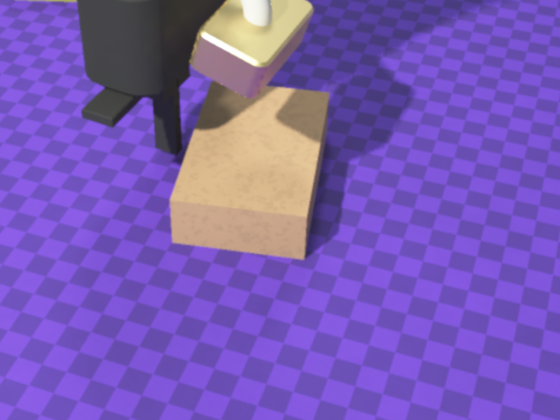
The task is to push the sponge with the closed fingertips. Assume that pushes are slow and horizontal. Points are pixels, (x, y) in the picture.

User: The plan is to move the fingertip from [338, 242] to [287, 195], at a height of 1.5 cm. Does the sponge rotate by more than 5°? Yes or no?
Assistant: Yes
